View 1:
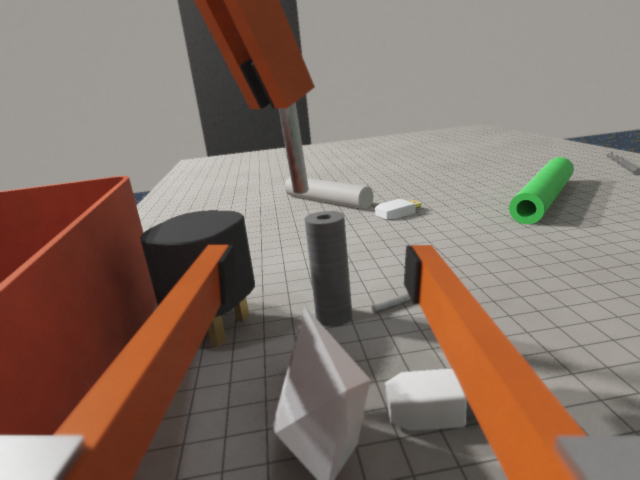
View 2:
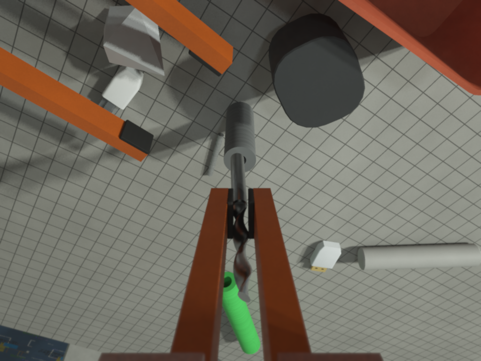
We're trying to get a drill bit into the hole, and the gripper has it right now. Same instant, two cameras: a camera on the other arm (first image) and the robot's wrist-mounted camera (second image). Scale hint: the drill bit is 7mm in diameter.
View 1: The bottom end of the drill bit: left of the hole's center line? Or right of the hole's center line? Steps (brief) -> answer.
Leading end at (301,192), hole at (324,217)
Gap along the axis ≈ 15.1 mm
Pushed straight in, it lands at (305,225)
Its miss has a component of 19.9 px left
Scale that way ≈ 2.22 px/mm
Offset = 19.9 / 2.22 = 9.0 mm
=> Left
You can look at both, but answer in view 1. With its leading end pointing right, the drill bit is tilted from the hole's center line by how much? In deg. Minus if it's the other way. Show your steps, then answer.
Leading end at (301,192)
30 mm back along its center line: (289,120)
If it were straight, that would be at (292,120)
The difference has a component of 3.4 px left
At about 2.48 px/mm, that's 3.4 / 2.48 = 1.4 mm
Its back end leans asin(1.4 / 30) = 3° that way, so its leading end points right
=> 3
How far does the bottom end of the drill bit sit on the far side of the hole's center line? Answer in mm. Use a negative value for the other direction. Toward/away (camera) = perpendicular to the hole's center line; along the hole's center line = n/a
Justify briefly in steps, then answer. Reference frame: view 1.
View 1: leading end at (301,192), hole at (324,217)
View 2: leading end at (237,157), hole at (239,160)
Let g be the gap along the axis, d the offset away from view 1's camera, and s the offset to the right in view 1
s ≈ -9.0 mm
In view 1 it looks 11.5 mm out along the axis: 0.95 g + 0.31 d + 0.01 s = 11.5
In view 2 it looks -1.4 mm across the axis (right is positive): 0.78 d - 0.62 s = -1.4
Solving: g = 15.1 mm, d = -8.9 mm
=> -8.9
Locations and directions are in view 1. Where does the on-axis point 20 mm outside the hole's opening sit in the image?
(320,174)
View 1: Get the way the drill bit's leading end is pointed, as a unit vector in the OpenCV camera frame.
[0.14, 0.93, 0.35]
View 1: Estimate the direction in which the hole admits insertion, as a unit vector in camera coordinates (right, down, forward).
[0.10, 0.93, 0.36]
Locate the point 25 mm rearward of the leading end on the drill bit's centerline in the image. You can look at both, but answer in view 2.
(238,188)
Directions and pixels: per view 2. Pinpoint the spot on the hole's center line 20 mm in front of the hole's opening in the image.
(239,182)
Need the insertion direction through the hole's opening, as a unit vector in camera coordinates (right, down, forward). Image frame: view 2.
[0.00, -0.64, 0.77]
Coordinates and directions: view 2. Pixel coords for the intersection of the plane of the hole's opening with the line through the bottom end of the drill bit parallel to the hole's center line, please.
(237,141)
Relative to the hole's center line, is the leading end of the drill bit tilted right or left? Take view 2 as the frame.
Left
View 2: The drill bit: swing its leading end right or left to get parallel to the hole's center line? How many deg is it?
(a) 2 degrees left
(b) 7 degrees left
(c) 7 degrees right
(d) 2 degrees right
d
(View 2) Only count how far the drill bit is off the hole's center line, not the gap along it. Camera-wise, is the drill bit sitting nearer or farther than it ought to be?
nearer
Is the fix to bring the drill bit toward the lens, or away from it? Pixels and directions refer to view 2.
Away from the lens, 12.6 mm.
